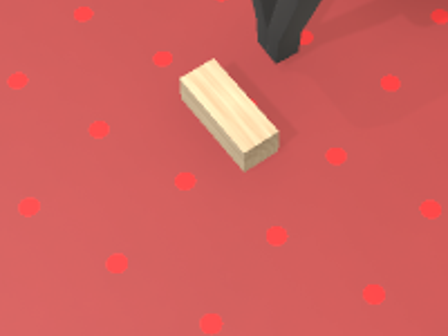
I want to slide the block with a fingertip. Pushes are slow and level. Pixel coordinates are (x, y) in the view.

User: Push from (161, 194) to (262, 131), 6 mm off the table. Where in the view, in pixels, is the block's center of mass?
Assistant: (228, 114)

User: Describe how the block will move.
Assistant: It slides, and turns counterclockwise by about 45° (seen from above).
